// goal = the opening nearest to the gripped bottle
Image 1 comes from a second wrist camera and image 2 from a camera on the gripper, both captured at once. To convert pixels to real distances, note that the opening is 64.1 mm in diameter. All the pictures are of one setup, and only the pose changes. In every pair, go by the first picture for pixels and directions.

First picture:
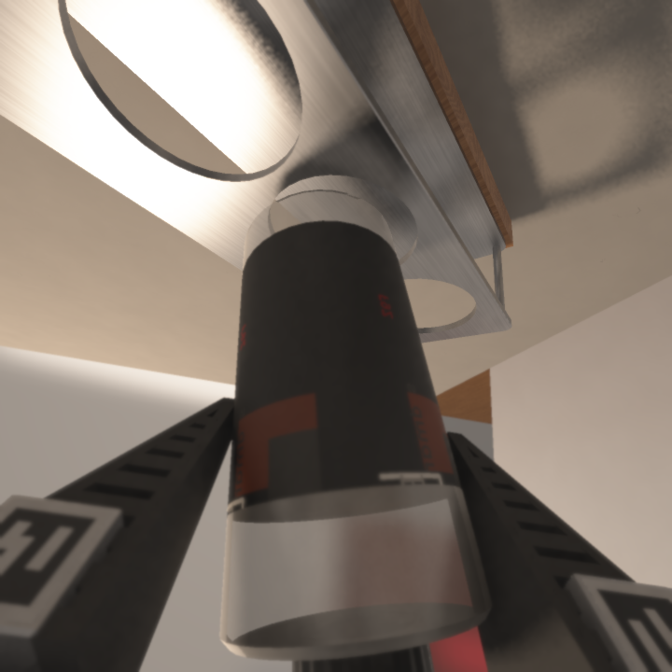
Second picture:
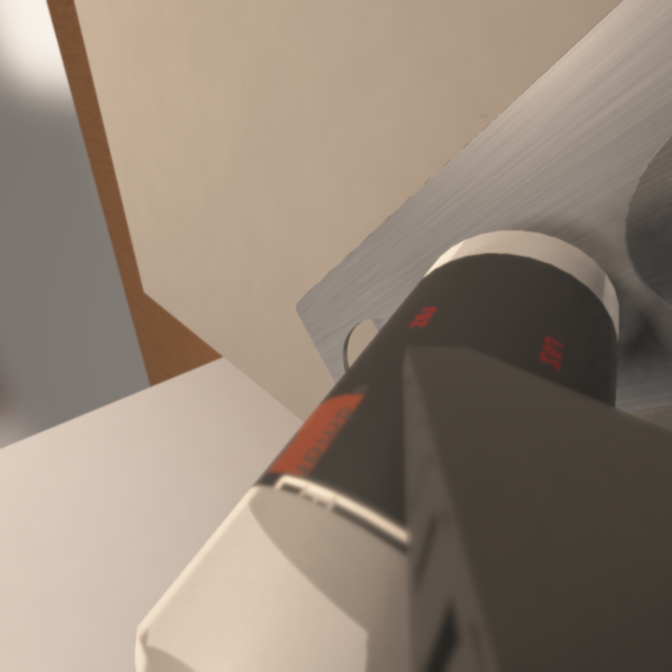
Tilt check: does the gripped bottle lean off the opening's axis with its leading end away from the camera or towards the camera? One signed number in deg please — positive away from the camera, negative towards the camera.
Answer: 11
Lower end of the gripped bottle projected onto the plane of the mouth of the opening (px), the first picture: [322, 234]

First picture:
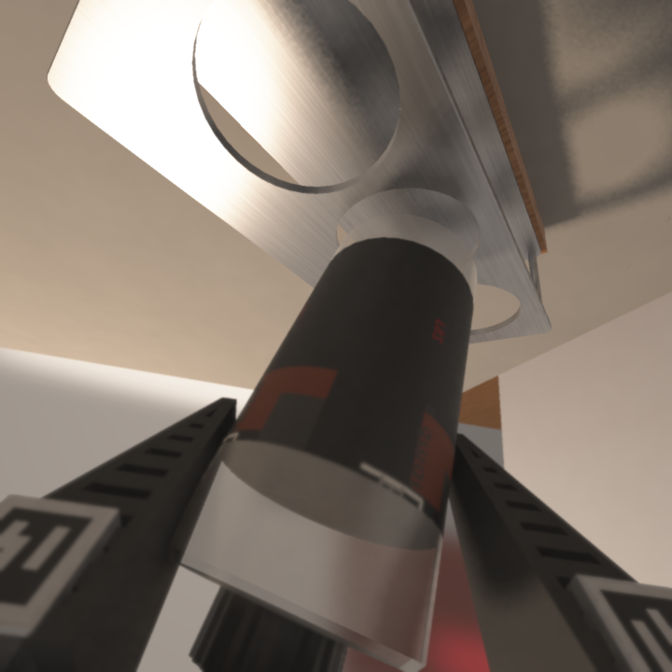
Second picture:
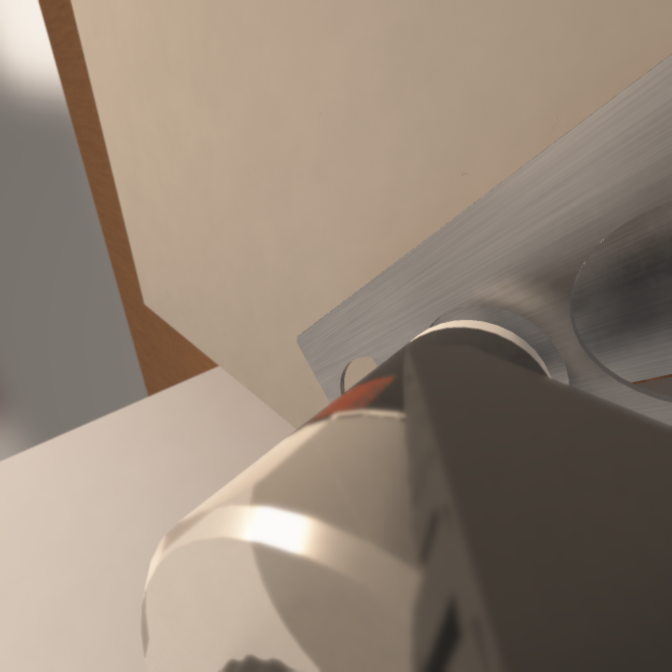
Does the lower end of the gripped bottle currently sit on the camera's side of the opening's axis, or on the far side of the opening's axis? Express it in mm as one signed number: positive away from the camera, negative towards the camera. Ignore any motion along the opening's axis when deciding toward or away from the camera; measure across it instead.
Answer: -0.1
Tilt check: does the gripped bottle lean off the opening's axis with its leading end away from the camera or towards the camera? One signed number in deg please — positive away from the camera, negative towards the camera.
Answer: 17
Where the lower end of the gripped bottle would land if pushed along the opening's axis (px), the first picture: [404, 244]

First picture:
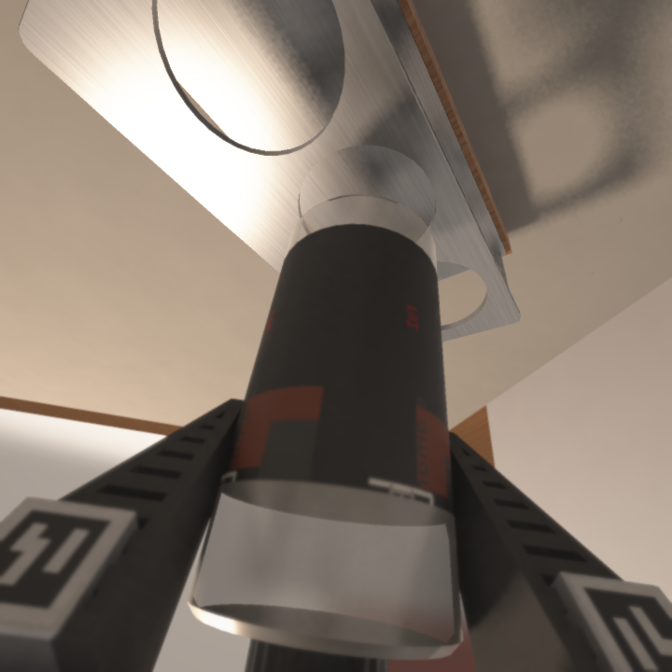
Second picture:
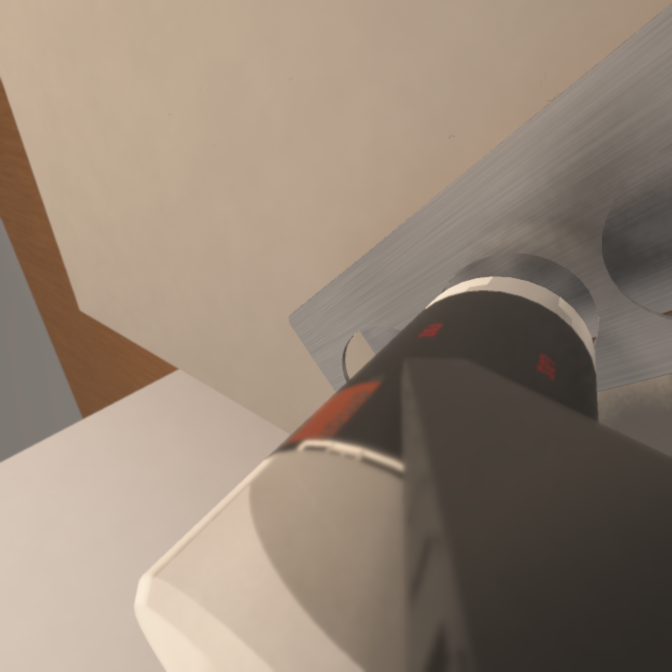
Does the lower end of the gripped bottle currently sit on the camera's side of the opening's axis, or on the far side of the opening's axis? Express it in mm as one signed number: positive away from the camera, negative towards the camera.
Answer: 0.0
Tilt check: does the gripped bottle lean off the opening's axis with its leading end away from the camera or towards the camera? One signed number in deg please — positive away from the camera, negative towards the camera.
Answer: 0
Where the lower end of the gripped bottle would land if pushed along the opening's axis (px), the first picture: [365, 214]
